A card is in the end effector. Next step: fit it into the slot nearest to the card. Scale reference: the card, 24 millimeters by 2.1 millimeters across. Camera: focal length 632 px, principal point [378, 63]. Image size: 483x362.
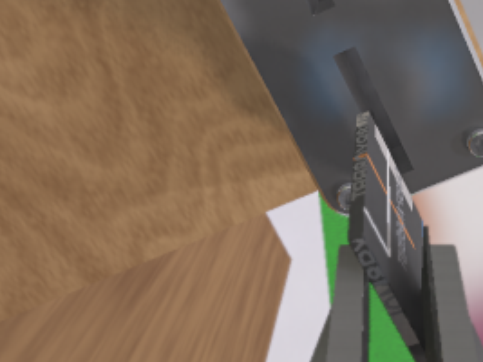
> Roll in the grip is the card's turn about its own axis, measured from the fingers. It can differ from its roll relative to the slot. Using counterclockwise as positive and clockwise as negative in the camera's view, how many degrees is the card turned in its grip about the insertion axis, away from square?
+23°
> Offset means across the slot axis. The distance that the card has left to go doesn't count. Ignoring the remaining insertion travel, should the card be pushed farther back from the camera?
No.
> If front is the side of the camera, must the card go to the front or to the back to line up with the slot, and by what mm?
To the front, 6.6 mm.
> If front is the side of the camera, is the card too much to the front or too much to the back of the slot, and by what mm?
Too much to the back, 6.6 mm.
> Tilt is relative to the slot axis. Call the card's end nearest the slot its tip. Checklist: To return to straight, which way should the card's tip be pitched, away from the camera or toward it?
The tip should be pitched 6° away from the camera.
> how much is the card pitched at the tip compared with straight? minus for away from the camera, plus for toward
+6°
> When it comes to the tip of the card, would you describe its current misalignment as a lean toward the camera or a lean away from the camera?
Toward
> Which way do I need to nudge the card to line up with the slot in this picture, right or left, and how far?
Left, 2.7 mm
